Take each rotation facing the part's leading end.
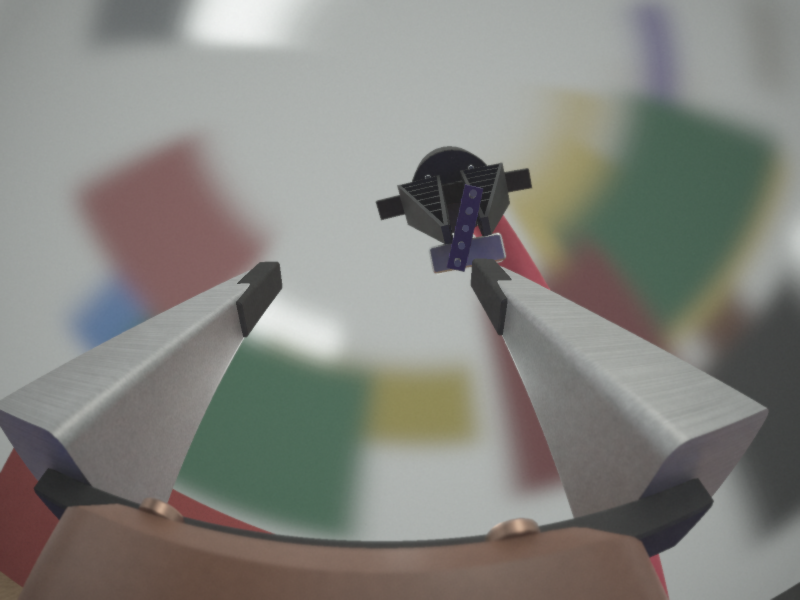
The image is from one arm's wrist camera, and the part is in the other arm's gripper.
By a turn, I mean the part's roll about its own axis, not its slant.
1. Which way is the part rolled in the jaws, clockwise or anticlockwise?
Clockwise
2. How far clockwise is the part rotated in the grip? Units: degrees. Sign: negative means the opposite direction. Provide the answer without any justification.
24.9
